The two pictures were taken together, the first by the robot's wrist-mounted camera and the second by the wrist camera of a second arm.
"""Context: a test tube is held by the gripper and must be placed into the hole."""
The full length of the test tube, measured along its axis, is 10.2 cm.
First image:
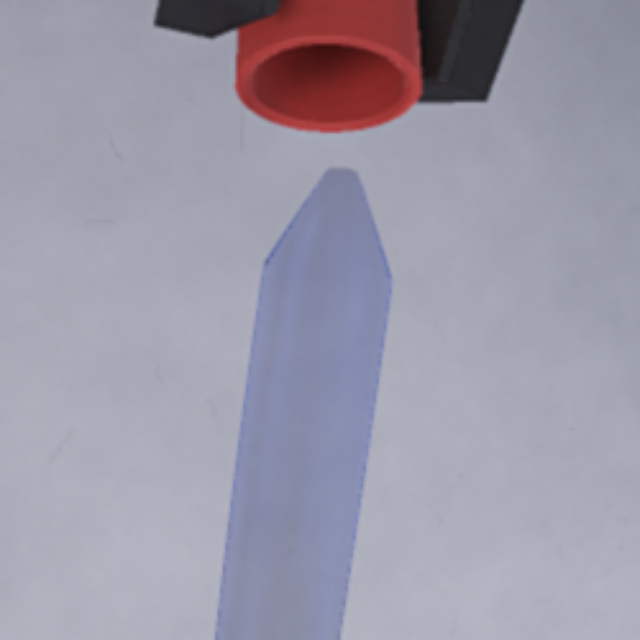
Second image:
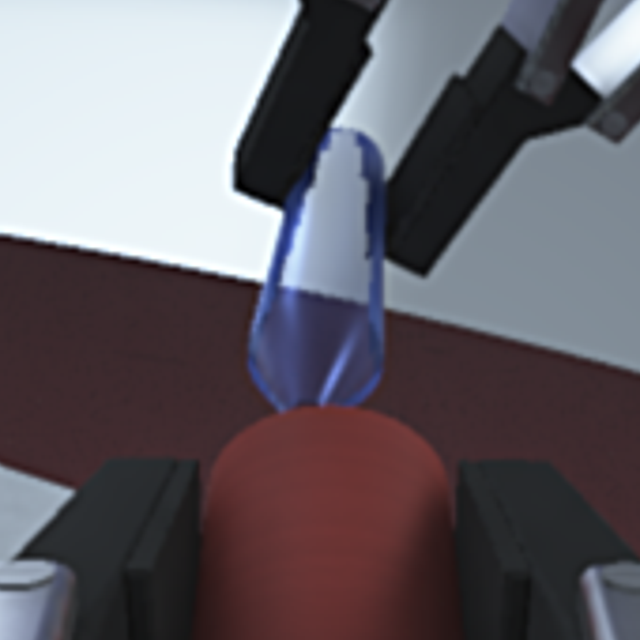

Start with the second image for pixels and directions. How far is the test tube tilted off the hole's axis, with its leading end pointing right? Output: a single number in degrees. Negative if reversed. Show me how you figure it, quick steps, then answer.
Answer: Leading end at (307, 417)
50 mm back along its center line: (327, 262)
If it were straight, that would be at (313, 215)
The difference has a component of 15.1 px right
At about 6.44 px/mm, that's 15.1 / 6.44 = 2.3 mm
Its rear end leans asin(2.3 / 50) = 3° that way, so its leading end points left
=> -3

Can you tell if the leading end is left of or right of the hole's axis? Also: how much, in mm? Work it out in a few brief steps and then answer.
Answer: Leading end at (307, 417), hole at (328, 497)
Gap along the axis ≈ 14.4 mm
Pushed straight in, it lands at (305, 500)
Its miss has a component of 23.2 px left
Scale that way ≈ 9.18 px/mm
Offset = 23.2 / 9.18 = 2.5 mm
=> left, 2.5 mm

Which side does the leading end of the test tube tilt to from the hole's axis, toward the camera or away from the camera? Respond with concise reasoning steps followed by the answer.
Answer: Leading end at (307, 417)
50 mm back along its center line: (327, 262)
If it were straight, that would be at (313, 215)
The difference has a component of 45.0 px away from the camera
At about 5.5 px/mm, that's 45.0 / 5.5 = 8.2 mm
Its rear end leans asin(8.2 / 50) = 9° that way, so its leading end points toward the camera
=> toward

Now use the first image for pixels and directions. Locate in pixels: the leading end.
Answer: (342, 173)

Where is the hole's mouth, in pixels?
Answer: (328, 89)

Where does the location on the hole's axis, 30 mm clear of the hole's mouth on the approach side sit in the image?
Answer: (328, 262)

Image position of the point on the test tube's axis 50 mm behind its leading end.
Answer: (295, 508)

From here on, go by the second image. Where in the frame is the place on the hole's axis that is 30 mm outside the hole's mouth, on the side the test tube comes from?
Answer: (329, 339)

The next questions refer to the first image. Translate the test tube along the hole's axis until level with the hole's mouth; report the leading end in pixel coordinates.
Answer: (341, 96)

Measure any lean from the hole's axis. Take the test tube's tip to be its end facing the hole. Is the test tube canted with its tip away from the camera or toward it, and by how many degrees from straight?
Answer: Tip toward the camera, 7°

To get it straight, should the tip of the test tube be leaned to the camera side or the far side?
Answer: Lean it 7° to the far side.

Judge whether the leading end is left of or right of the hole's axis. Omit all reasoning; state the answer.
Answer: right

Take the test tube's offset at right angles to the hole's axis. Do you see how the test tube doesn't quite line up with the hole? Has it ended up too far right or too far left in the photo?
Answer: It's ended up too far right.
